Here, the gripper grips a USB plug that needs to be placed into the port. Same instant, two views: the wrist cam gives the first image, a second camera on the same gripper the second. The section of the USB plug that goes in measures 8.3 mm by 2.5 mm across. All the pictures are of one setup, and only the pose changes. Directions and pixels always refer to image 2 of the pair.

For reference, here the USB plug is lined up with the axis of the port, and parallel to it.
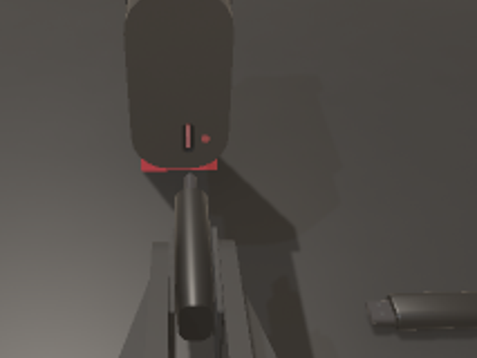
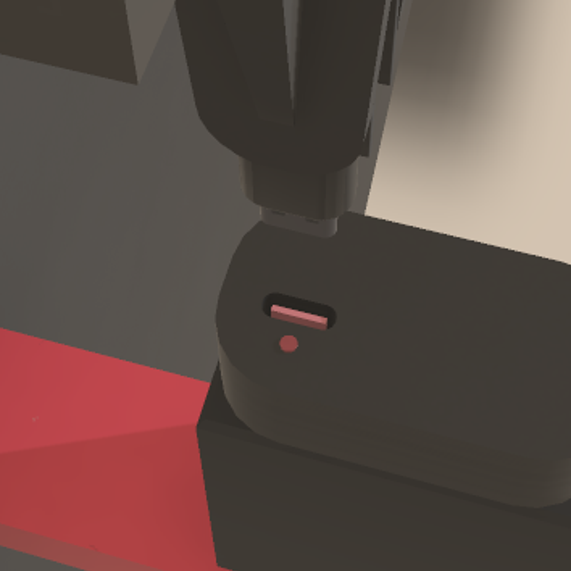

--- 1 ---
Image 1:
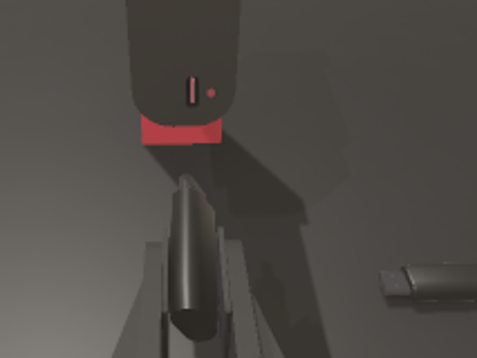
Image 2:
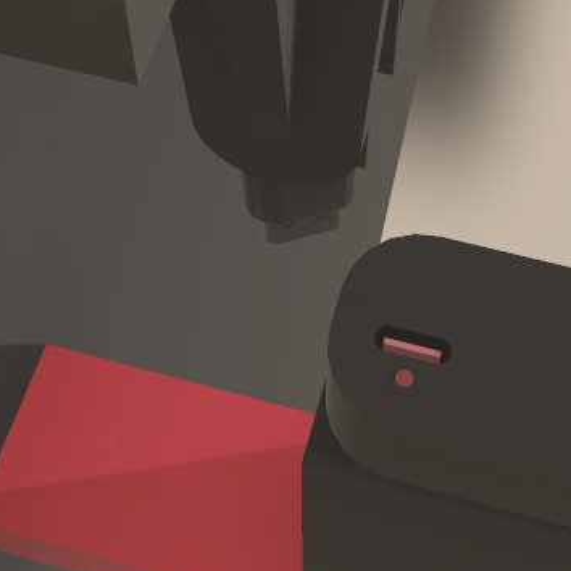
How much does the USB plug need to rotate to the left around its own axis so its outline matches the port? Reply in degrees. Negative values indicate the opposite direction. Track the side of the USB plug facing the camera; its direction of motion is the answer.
31

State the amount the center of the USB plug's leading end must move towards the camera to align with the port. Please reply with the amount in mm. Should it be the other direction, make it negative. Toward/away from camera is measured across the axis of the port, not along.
3
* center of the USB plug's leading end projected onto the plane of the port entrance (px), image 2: (302, 313)

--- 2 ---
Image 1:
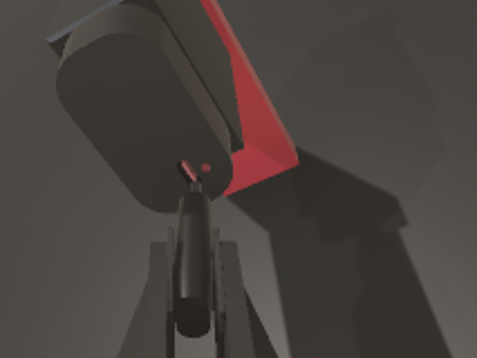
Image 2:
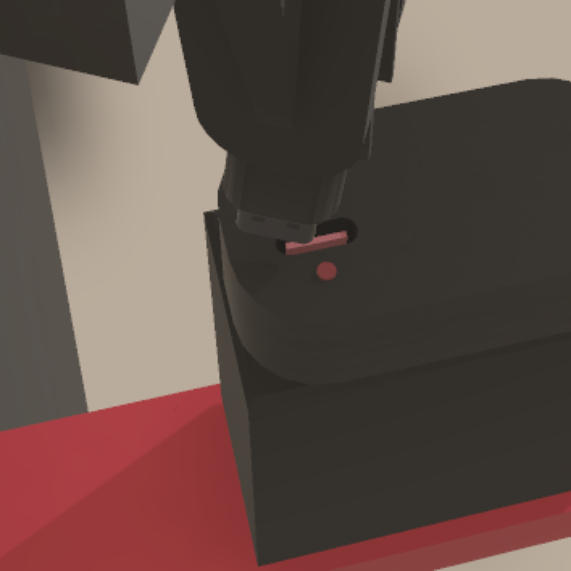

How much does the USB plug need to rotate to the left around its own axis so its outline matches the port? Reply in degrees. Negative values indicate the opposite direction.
-23

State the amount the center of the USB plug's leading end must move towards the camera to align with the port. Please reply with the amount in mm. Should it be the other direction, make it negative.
-1
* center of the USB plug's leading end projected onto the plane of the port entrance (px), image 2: (275, 240)
